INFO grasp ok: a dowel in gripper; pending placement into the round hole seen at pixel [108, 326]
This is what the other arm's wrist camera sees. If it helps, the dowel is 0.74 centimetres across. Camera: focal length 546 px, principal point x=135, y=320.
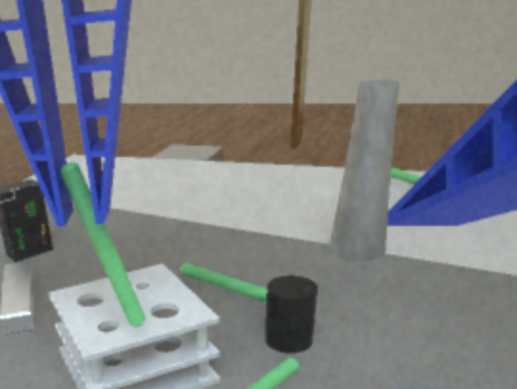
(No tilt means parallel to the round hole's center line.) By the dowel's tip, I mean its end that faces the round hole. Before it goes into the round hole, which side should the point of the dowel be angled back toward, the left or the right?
It should be angled back toward the left.

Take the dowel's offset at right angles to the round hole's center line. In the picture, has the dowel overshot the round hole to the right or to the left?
It has overshot to the right.

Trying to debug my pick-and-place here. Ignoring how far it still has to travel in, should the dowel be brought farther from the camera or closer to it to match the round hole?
Farther

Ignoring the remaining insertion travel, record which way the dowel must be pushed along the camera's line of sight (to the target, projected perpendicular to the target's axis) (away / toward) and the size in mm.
Away, 4.7 mm

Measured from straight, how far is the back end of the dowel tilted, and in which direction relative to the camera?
5.7°, away from the camera
